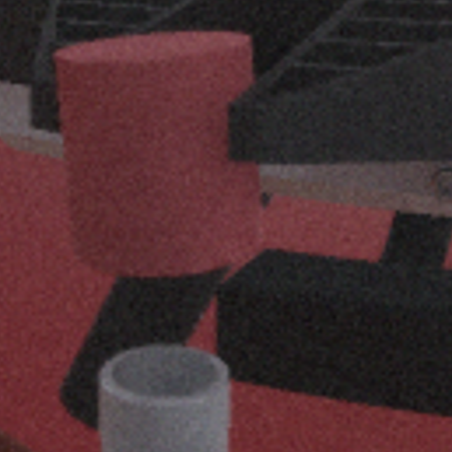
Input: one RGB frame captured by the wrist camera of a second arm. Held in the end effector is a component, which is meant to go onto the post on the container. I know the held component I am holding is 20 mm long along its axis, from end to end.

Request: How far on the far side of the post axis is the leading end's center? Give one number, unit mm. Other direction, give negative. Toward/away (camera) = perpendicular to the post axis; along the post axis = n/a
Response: 5
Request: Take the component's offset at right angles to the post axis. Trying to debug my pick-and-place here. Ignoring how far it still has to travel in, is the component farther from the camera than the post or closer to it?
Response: Farther
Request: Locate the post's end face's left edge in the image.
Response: x=99, y=371
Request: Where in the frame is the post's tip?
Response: x=164, y=372
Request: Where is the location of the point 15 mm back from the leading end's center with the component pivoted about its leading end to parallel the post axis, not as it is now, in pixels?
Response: x=168, y=100
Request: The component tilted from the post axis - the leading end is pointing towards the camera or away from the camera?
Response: towards
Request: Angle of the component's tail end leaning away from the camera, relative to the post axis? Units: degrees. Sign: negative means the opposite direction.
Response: 2
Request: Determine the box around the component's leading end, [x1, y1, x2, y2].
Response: [73, 215, 263, 278]
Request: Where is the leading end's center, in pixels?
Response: x=168, y=244
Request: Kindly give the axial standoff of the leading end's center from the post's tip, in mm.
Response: 12
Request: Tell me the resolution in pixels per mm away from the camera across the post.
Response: 4.7
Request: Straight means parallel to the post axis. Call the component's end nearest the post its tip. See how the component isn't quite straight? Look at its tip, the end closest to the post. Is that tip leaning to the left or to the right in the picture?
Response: Right
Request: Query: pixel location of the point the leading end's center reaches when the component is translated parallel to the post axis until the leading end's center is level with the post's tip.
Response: x=167, y=350
